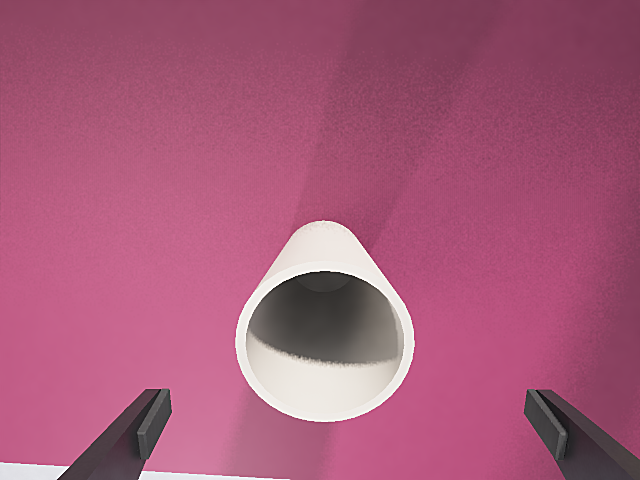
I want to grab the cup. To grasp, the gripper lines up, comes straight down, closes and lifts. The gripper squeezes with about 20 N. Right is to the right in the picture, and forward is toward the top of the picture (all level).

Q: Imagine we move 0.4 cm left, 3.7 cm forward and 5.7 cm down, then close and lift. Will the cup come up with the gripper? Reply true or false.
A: false
